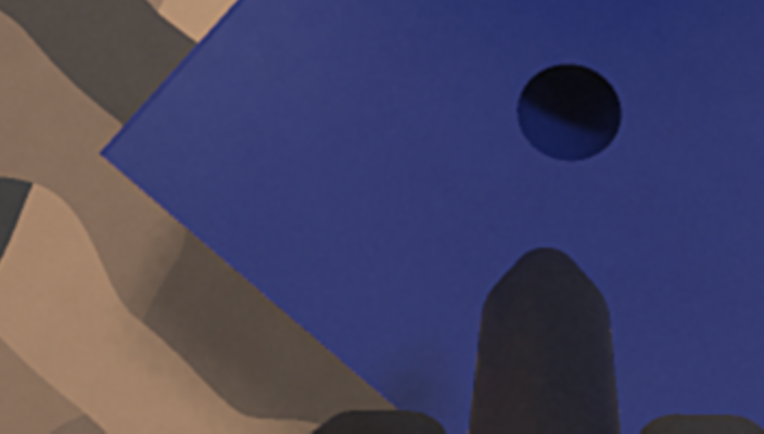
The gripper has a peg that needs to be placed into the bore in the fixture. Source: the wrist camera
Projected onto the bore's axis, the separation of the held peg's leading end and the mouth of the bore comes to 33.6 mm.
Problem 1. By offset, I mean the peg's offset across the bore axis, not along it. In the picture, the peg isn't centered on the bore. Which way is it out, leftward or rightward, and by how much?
Leftward, 0.6 mm
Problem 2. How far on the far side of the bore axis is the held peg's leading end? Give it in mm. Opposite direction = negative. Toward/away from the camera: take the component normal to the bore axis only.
-1.3
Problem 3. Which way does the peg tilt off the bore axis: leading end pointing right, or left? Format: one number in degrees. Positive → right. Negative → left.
-3
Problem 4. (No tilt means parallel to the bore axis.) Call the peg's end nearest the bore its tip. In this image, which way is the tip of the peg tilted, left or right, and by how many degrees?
Left, 3 degrees
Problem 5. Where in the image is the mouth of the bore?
(569,113)
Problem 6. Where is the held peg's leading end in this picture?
(545,277)
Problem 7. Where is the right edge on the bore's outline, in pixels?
(621,119)
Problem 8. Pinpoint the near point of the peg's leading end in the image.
(548,247)
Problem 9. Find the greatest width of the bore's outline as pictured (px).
105 px
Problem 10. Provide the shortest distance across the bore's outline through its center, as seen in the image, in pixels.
97 px
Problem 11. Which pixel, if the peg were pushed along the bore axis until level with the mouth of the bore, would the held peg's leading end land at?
(564,101)
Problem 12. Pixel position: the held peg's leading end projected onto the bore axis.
(552,293)
